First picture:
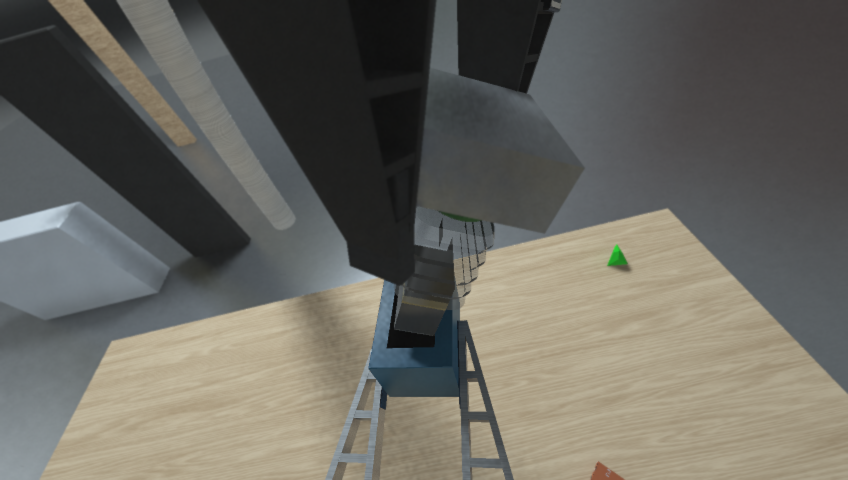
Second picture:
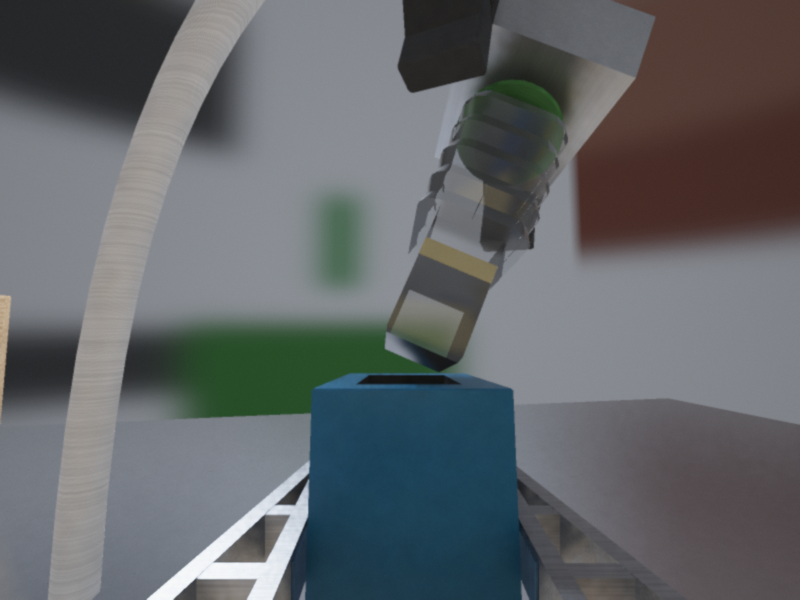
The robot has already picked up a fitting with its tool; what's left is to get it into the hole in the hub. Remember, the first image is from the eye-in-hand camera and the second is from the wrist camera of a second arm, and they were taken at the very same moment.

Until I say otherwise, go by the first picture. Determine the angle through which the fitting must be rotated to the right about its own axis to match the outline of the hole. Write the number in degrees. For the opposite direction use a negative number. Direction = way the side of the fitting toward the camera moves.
-1
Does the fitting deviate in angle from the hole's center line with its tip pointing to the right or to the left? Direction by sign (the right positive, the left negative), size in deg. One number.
-24
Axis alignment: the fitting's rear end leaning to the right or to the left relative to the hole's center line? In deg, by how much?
24° right
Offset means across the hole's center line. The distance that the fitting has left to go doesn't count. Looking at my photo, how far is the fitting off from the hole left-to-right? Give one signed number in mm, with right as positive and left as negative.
+2.1 mm
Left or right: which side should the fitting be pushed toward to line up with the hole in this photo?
left
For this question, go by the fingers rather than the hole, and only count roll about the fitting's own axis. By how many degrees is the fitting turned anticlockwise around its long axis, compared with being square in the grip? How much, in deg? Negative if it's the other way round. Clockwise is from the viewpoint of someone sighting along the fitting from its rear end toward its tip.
29
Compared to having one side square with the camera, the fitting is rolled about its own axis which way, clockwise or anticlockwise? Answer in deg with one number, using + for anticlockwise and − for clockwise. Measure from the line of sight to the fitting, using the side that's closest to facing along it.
12
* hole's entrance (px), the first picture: (413, 313)
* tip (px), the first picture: (415, 306)
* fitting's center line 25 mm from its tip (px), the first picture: (427, 269)
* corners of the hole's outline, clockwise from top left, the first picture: (395, 284), (437, 282), (434, 347), (386, 348)
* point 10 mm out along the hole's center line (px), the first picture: (409, 301)
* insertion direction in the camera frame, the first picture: [0.18, 0.68, 0.71]
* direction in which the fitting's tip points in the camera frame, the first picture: [-0.23, 0.74, 0.63]
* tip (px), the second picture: (416, 354)
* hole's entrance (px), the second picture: (407, 379)
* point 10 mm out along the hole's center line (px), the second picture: (407, 338)
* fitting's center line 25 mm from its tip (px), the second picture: (452, 268)
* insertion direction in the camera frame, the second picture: [0.00, 0.99, -0.15]
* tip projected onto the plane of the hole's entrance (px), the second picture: (416, 379)
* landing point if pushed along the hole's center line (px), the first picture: (417, 312)
